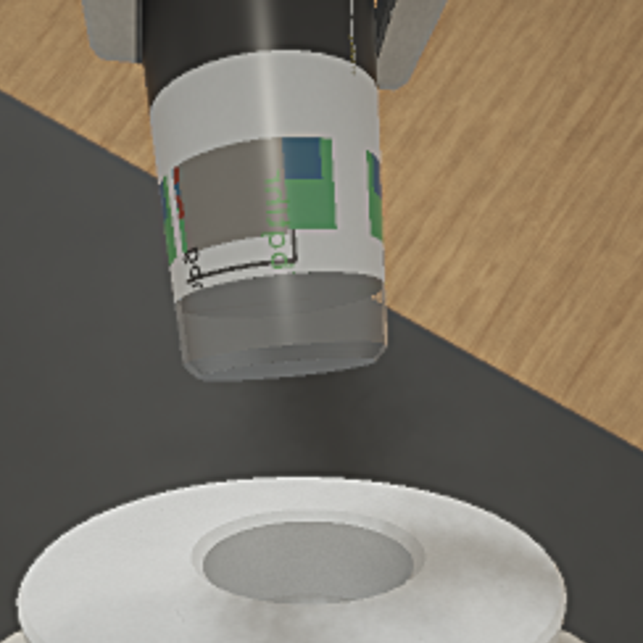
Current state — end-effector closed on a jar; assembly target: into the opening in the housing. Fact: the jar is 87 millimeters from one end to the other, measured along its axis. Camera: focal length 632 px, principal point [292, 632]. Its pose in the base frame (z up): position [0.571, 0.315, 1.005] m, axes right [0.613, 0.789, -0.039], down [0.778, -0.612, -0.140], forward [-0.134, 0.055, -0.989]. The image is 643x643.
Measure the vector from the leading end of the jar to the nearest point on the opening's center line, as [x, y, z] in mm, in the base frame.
[4.6, 1.1, 3.6]
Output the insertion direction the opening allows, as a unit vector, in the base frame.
[0.61, -0.49, -0.63]
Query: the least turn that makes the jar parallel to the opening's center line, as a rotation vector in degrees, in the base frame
[5, 12, -4]
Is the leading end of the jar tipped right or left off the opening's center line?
right
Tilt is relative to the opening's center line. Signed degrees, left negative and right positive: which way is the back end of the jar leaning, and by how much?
-4.6°
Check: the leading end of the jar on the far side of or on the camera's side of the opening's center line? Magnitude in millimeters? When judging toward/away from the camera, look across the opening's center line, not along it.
4.8 mm to the far side
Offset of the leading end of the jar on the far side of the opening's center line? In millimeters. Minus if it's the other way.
+4.8
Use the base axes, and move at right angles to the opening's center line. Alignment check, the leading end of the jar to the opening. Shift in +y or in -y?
+y
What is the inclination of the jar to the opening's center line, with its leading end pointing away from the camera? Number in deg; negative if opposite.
-12.8
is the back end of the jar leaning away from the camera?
yes
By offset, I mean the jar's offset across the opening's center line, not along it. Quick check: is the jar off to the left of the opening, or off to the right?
It's off to the left.
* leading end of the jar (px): [286, 370]
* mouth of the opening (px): [307, 549]
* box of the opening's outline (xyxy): [201, 512, 414, 598]
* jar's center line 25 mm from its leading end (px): [271, 202]
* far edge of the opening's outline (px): [306, 512]
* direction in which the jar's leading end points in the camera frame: [0.09, 0.95, 0.31]
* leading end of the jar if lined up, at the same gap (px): [307, 374]
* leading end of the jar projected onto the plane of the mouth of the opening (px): [289, 540]
